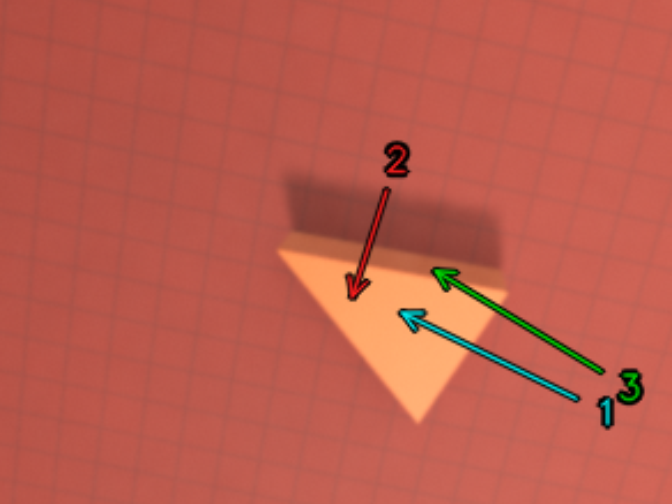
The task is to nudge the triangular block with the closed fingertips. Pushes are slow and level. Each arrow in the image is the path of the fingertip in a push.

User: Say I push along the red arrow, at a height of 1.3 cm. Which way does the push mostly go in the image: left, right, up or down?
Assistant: down

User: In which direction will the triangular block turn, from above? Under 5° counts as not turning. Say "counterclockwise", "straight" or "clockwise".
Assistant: counterclockwise
